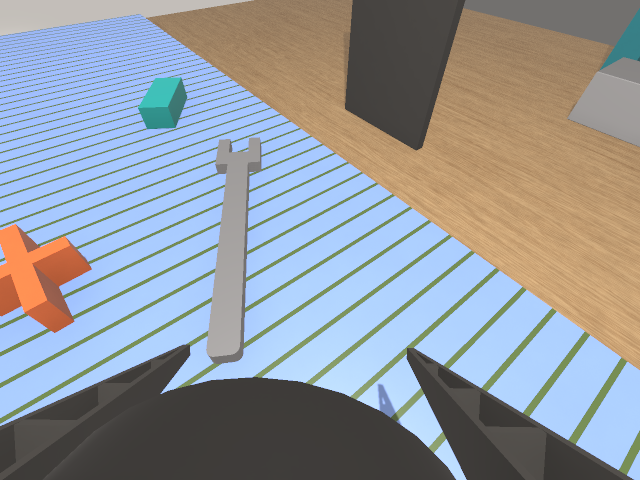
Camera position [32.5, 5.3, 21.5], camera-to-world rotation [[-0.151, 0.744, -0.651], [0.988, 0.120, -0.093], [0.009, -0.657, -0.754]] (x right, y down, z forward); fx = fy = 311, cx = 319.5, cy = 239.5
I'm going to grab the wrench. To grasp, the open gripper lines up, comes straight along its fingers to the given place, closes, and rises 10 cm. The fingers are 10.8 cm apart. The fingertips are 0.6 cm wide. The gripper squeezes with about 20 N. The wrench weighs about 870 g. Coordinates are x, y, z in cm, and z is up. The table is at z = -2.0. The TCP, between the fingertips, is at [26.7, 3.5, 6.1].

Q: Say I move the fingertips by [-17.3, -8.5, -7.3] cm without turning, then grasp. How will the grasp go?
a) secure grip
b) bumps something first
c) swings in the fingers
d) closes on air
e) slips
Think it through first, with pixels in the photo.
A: Open fingertips: [203, 205] and [305, 207]
Their height above the table: 0.8 cm
Way in: clear.
The fingers overlap it by 1.1 cm from their tips.
Width at the pads: 2.4 cm
Once gripped, the pads press on it about 5° from head-on.
Weight: about 870 g
Center of mass: [235, 210]
The pads can hold that.
Answer: a
